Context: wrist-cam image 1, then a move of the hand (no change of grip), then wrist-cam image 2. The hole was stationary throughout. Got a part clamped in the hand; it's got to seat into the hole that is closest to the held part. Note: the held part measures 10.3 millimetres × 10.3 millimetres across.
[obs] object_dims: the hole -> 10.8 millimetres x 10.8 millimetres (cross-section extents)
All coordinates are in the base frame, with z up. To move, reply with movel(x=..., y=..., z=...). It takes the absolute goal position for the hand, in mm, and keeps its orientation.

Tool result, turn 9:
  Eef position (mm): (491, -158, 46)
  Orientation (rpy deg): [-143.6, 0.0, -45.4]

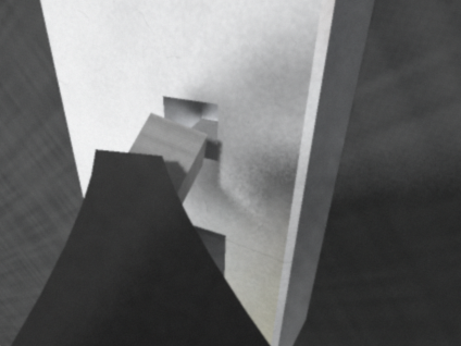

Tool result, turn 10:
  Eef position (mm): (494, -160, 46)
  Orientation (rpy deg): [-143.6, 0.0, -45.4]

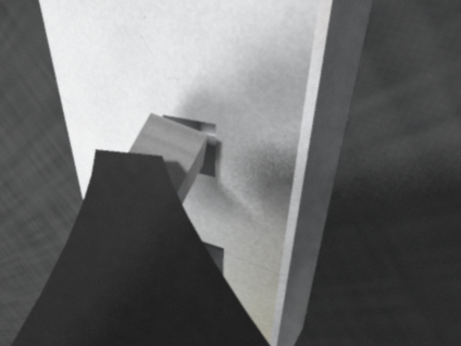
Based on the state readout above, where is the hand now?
(494, -160, 46)
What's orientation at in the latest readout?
[-143.6, 0.0, -45.4]
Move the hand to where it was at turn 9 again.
movel(x=491, y=-158, z=46)
